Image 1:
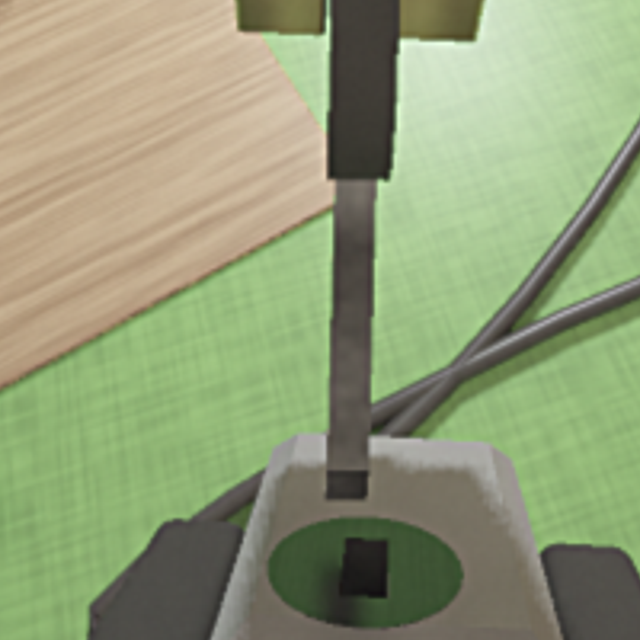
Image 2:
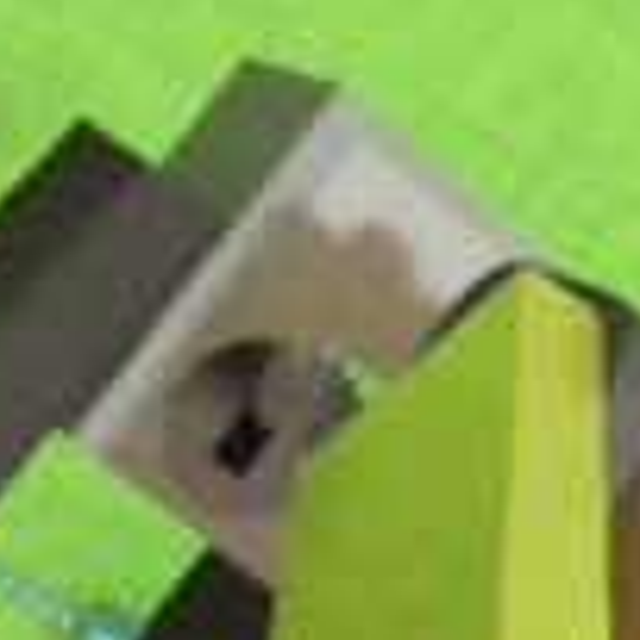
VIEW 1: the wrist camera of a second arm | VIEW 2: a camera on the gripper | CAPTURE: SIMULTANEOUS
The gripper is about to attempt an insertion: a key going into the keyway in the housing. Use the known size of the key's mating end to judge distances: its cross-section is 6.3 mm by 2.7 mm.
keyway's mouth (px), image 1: (365, 567)
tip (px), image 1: (345, 494)
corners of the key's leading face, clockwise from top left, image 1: (325, 487), (365, 487), (366, 501), (325, 500)
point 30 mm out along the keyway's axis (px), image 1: (386, 90)
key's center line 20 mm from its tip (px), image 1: (354, 196)
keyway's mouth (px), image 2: (252, 429)
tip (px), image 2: (282, 378)
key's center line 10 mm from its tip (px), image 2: (330, 404)
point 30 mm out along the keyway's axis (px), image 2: (409, 532)
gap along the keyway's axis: 3 mm
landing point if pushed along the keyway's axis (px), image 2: (269, 370)
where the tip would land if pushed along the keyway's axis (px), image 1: (344, 534)

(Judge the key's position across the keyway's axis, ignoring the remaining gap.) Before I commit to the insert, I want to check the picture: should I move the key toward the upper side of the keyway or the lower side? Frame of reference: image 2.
Move it toward the lower side in the picture.

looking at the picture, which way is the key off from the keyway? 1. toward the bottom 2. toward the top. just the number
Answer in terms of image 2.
2
